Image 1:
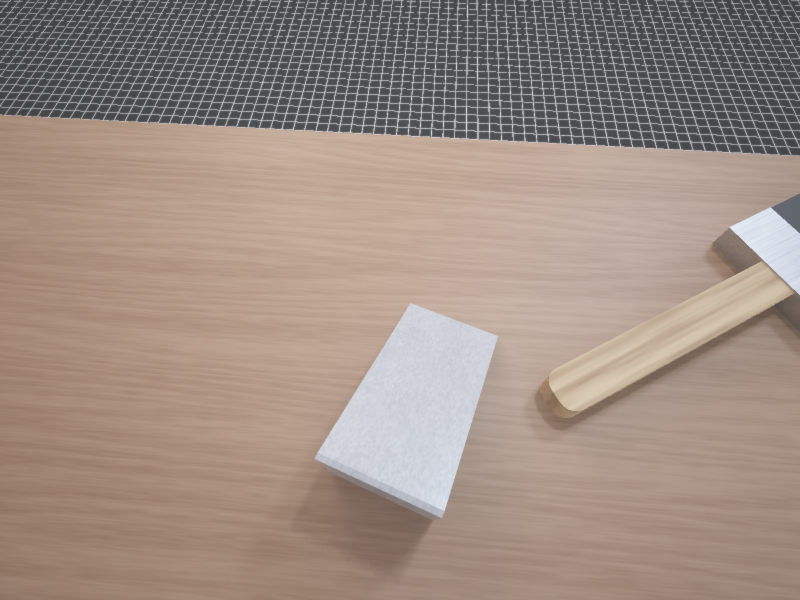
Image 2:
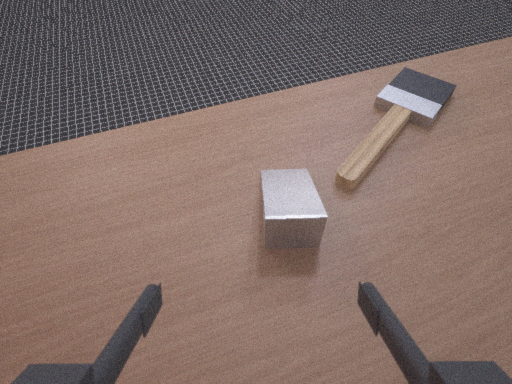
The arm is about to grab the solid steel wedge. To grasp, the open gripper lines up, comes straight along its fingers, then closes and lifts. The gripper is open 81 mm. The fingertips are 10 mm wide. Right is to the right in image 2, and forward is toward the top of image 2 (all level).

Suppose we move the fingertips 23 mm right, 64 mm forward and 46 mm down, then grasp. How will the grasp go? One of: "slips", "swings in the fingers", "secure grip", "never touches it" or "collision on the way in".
never touches it

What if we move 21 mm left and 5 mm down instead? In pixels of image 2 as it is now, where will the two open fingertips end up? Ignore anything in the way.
(116, 298) and (306, 297)

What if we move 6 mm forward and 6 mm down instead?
(167, 285) and (352, 284)
